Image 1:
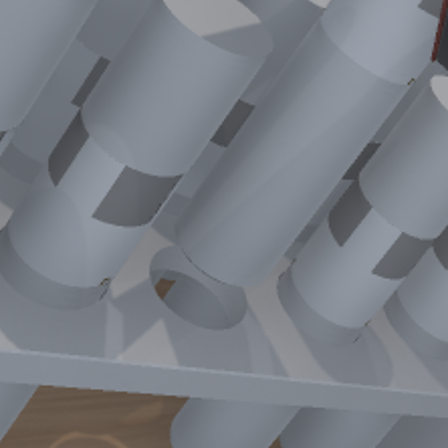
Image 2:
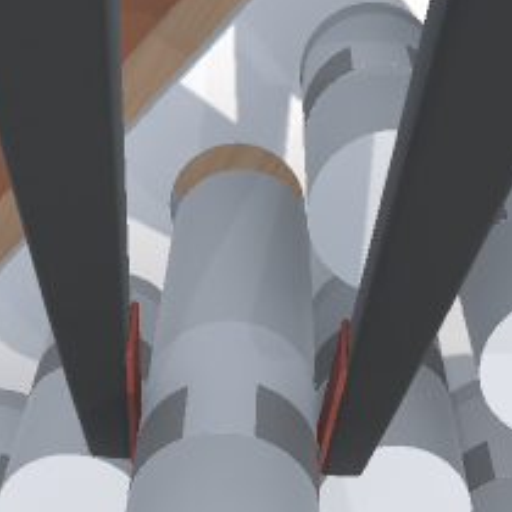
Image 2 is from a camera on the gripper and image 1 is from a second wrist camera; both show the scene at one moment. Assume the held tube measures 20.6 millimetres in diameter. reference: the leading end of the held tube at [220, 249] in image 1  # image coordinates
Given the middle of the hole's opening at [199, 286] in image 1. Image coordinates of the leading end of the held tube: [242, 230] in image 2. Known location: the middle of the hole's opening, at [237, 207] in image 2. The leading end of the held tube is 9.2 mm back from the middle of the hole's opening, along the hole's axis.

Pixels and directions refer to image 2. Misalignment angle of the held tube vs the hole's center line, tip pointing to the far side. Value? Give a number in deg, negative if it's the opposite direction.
-1

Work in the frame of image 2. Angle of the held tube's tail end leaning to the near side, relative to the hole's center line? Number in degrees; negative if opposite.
-1

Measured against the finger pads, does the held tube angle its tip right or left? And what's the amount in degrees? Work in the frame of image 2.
0°

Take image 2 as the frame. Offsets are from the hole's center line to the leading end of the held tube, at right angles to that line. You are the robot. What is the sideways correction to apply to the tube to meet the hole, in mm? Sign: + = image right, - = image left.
-0.9 mm

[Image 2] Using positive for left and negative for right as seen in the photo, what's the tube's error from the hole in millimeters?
-0.9 mm
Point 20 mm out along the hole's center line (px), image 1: [253, 211]
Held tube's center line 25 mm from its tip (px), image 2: [237, 303]
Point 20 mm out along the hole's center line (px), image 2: [233, 259]
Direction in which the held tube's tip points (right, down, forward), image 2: [0.00, -0.51, 0.86]
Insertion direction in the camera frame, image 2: [0.00, -0.50, 0.87]
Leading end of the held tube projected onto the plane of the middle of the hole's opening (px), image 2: [243, 208]
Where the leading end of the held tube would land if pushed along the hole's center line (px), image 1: [195, 282]
